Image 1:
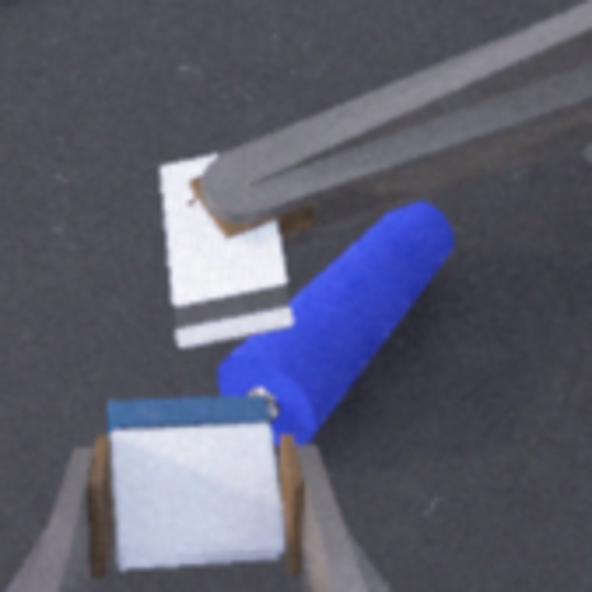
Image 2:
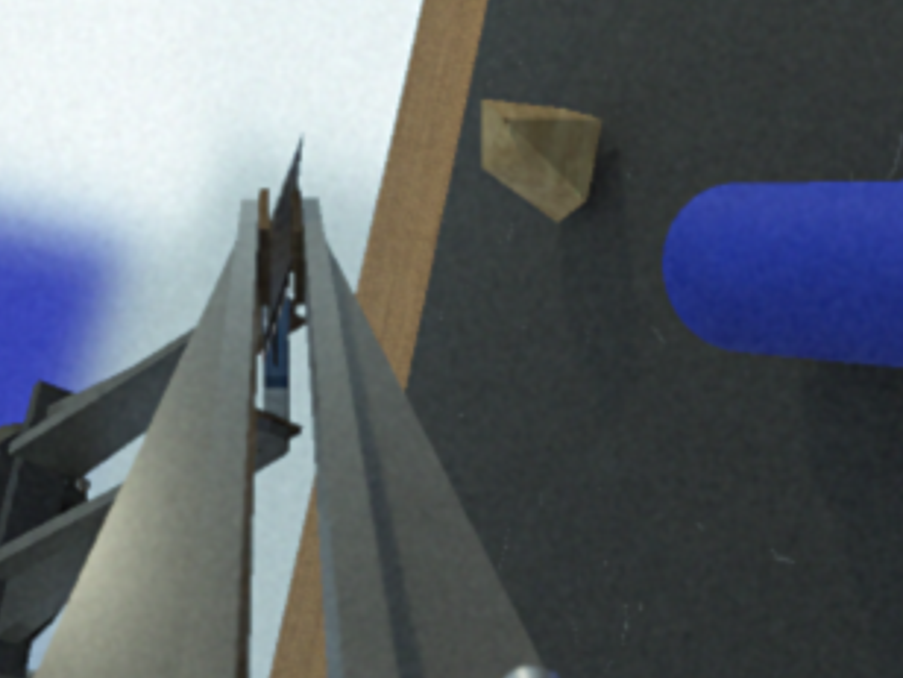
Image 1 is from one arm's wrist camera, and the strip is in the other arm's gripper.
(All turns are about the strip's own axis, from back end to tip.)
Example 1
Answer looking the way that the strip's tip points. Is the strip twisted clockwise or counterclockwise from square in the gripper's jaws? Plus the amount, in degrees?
clockwise, 16 degrees
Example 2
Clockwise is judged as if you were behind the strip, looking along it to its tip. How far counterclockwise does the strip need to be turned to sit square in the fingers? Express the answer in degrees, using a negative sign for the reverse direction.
16
